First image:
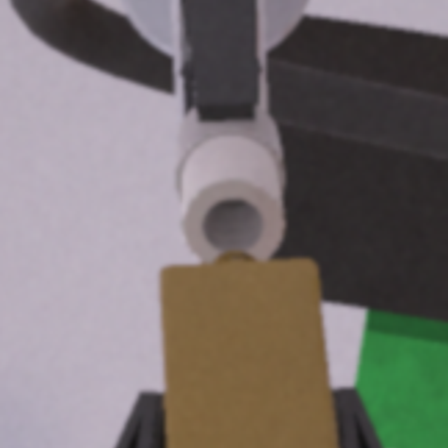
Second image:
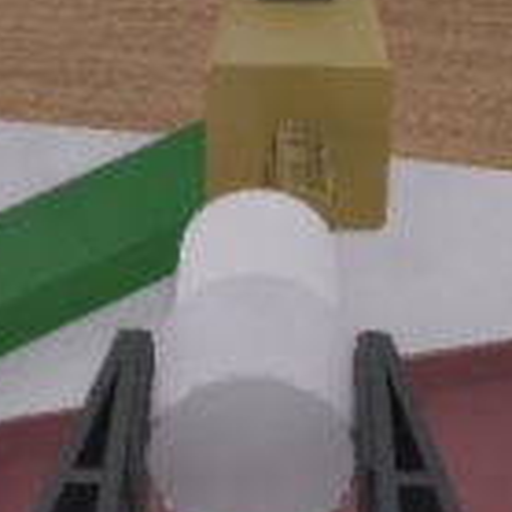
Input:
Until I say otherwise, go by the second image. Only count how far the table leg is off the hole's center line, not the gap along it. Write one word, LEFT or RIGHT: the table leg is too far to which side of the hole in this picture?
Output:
RIGHT
